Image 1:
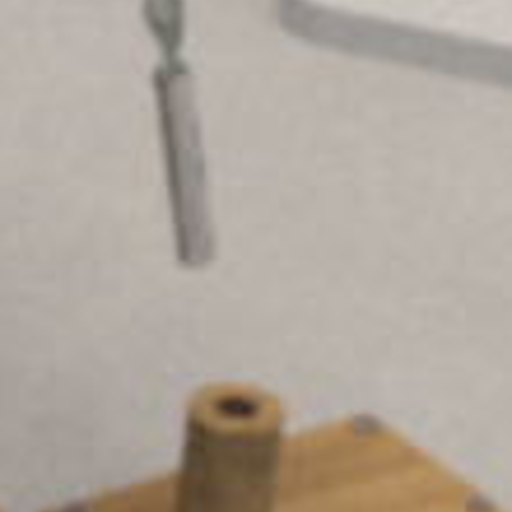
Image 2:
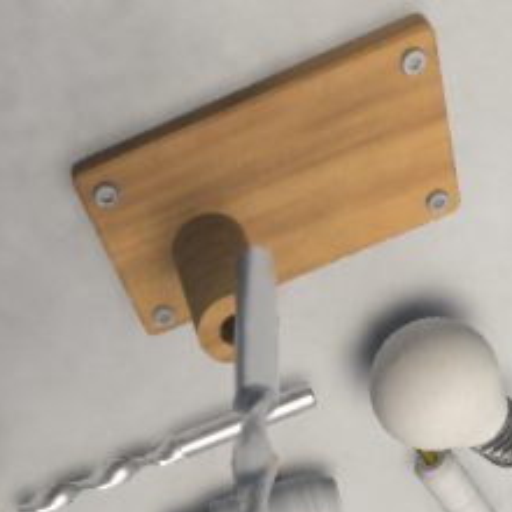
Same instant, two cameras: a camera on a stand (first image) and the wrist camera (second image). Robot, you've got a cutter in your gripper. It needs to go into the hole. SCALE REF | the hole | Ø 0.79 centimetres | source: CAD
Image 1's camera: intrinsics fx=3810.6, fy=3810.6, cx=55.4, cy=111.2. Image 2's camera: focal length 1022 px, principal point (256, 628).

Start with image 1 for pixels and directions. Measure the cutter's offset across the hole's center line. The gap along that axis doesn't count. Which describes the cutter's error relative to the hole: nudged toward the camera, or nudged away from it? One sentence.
It's nudged away from the camera.

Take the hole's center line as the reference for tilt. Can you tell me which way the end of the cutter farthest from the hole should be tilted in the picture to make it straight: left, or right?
Right

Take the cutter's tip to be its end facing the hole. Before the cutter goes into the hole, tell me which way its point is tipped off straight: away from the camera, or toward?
Away

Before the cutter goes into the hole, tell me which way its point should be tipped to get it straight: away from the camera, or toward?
Toward

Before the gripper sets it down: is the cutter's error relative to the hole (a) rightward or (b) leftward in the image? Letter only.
b

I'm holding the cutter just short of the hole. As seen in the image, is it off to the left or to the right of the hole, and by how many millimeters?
To the left, 9.9 mm
